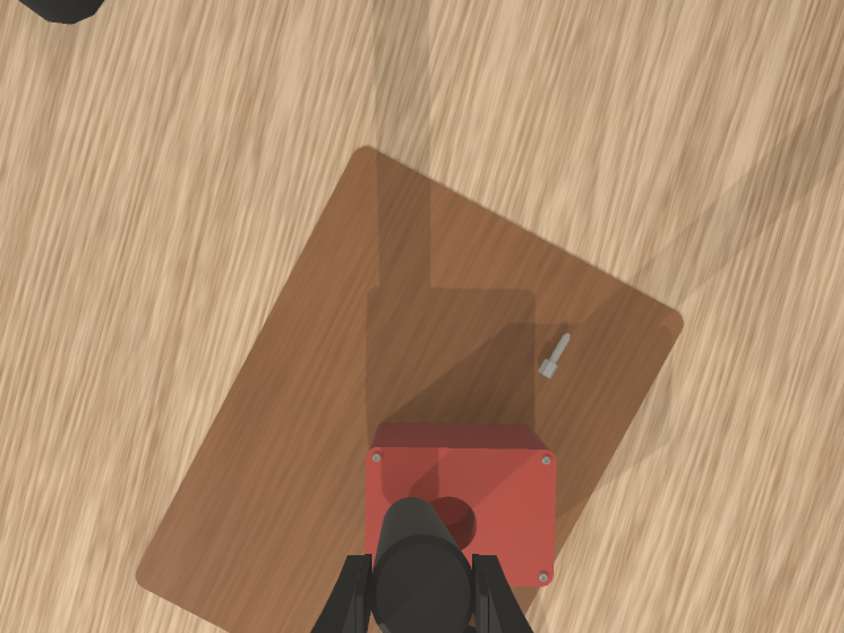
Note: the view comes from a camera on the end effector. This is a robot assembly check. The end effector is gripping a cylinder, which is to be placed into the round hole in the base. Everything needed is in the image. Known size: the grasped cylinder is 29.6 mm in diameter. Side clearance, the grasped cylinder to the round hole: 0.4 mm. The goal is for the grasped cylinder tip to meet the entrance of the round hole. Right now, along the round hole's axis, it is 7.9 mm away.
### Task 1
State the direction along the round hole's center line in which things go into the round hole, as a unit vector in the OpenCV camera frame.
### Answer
[0.00, -0.04, 1.00]

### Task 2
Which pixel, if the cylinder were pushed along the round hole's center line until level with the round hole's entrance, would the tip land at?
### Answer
[411, 520]

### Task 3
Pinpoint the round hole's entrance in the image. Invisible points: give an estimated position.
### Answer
[448, 525]

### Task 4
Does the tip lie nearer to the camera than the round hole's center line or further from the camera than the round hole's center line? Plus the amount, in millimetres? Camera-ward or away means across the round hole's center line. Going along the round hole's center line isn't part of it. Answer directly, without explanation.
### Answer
Nearer, 3 mm

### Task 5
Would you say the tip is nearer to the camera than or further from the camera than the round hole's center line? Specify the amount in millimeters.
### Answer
Nearer, 3 mm

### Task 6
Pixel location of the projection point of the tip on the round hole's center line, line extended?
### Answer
[448, 531]

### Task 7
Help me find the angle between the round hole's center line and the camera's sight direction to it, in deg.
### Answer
24 degrees

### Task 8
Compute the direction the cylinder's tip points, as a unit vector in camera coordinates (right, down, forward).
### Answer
[-0.04, 0.25, 0.97]

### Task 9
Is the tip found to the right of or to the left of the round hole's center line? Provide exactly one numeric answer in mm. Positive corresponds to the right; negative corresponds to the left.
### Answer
-19

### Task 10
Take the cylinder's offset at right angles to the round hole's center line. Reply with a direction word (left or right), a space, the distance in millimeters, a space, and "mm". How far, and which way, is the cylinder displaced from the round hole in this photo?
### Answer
left 19 mm

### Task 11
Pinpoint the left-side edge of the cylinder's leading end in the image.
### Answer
[386, 528]

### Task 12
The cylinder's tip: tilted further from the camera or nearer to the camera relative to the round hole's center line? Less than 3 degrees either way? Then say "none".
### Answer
Further

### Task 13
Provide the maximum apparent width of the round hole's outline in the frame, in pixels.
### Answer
58 px

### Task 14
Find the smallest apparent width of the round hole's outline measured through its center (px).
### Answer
56 px

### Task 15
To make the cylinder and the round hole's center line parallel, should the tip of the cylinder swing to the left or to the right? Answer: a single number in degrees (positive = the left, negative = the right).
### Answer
-3

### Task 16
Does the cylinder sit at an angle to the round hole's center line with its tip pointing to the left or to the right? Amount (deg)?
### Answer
Left, 3 degrees

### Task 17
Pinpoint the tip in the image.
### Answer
[411, 527]
